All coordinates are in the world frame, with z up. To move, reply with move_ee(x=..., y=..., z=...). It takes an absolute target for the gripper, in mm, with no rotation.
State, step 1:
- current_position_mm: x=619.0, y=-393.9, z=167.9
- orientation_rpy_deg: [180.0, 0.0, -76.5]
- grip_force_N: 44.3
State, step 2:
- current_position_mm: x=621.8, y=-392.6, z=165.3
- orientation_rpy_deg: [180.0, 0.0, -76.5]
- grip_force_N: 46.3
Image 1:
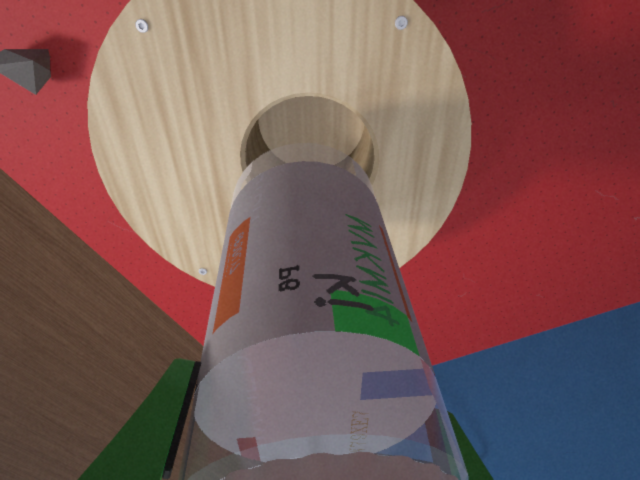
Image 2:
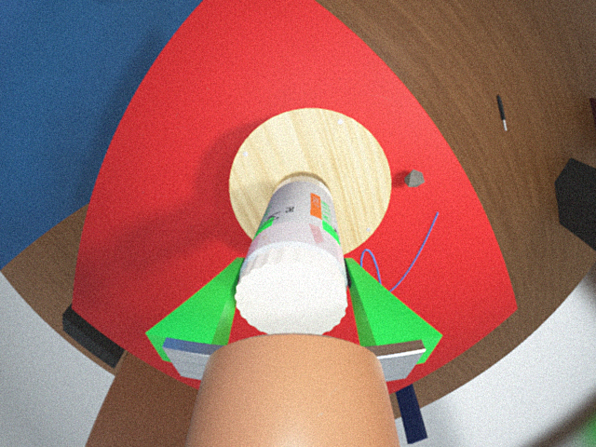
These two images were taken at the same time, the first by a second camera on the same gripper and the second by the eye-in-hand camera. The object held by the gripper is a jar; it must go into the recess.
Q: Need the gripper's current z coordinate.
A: 165.3
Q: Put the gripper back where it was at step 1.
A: move_ee(x=619.0, y=-393.9, z=167.9)
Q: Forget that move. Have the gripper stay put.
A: move_ee(x=621.8, y=-392.6, z=165.3)
